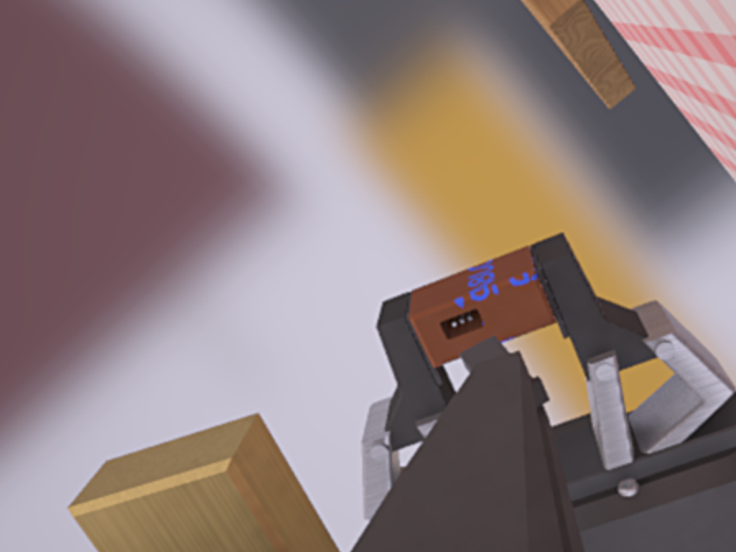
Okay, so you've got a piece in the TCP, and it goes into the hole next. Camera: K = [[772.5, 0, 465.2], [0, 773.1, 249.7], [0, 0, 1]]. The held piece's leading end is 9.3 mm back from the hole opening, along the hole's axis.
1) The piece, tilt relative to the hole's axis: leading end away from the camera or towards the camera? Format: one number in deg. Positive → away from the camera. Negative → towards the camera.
6
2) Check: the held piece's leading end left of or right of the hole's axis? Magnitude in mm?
3.9 mm right
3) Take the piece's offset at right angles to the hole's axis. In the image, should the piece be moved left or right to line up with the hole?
Left
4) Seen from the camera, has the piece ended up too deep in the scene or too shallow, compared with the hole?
Too deep
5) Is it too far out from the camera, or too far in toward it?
Too far out from the camera, 2.3 mm.
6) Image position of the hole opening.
[462, 324]
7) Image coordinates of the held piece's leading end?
[480, 352]
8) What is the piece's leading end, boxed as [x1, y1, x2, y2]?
[458, 334, 501, 369]
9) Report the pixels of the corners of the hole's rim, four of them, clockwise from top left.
[438, 322], [477, 307], [485, 326], [447, 340]
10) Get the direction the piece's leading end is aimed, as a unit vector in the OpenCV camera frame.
[-0.28, -0.23, 0.93]
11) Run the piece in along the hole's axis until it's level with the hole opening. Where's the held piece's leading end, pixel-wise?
[478, 332]
